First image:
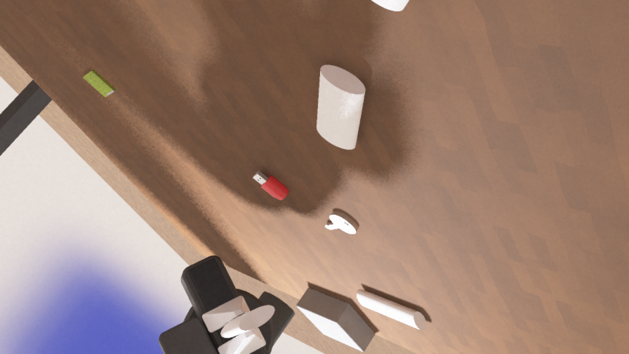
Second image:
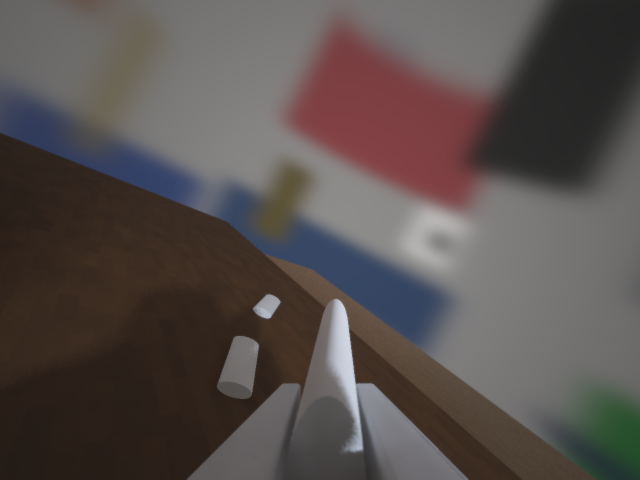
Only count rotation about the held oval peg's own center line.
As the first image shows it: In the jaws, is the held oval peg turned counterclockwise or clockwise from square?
counterclockwise
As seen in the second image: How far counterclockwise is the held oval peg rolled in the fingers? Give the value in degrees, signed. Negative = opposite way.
-3
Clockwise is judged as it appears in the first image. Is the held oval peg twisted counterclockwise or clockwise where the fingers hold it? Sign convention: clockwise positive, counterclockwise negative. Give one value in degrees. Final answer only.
-3
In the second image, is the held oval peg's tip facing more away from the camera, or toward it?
away
